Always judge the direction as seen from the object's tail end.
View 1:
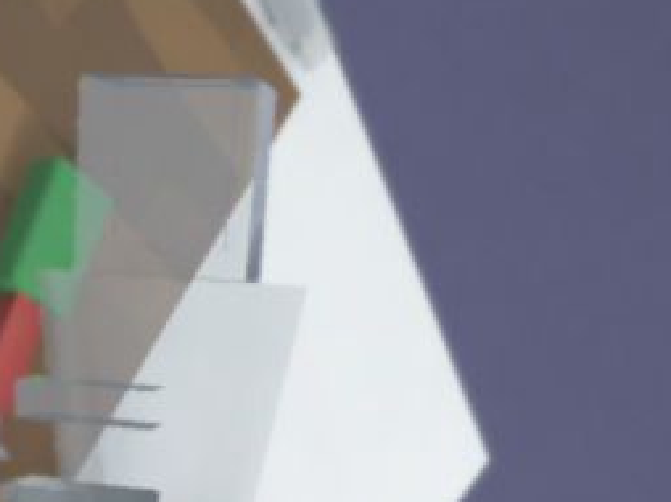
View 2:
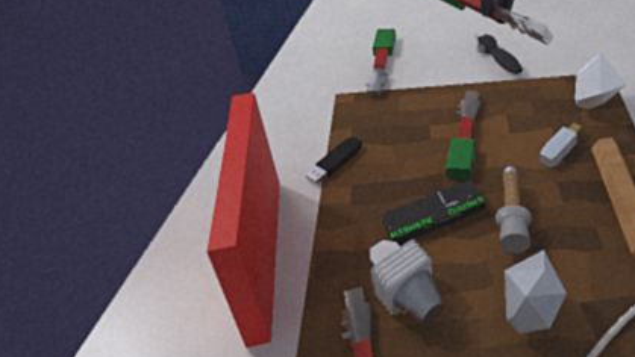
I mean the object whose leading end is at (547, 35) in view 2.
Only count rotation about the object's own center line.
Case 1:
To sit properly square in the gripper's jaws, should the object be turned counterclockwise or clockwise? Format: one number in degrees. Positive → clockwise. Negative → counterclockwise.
17
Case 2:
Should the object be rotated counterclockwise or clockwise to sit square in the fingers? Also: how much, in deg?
clockwise, 17°
